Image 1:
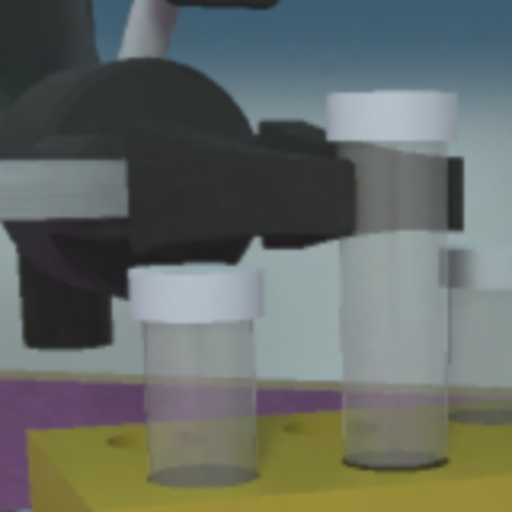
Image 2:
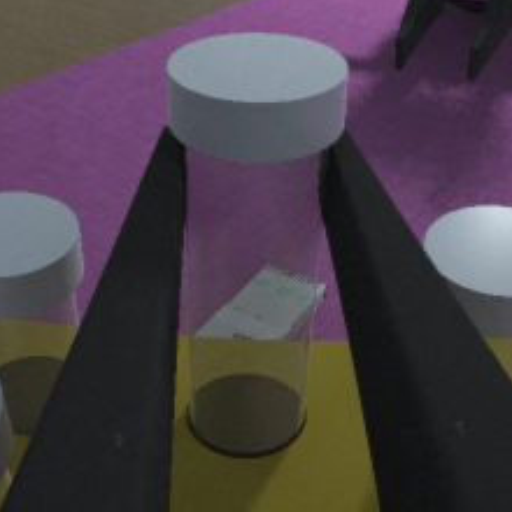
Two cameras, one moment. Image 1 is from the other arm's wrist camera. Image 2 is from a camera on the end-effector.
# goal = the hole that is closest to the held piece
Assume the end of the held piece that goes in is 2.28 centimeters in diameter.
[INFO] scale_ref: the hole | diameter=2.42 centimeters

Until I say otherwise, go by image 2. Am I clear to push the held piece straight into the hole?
Yes. It's lined up and straight, so push it straight in.
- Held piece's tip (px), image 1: [394, 459]
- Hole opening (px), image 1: [395, 460]
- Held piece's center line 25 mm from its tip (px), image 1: [393, 347]
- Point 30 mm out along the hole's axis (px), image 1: [395, 324]
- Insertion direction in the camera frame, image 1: [0.00, 0.96, 0.27]
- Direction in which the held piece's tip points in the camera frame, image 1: [0.01, 0.96, 0.28]
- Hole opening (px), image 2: [246, 414]
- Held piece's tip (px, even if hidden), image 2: [247, 413]
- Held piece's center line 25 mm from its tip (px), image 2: [250, 325]
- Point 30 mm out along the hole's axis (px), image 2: [248, 306]
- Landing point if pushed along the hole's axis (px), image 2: [247, 414]
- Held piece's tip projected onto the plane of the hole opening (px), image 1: [394, 460]
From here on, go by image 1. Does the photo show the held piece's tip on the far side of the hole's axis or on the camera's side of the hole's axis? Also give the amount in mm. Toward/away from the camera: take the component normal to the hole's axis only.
0.1 mm to the camera's side
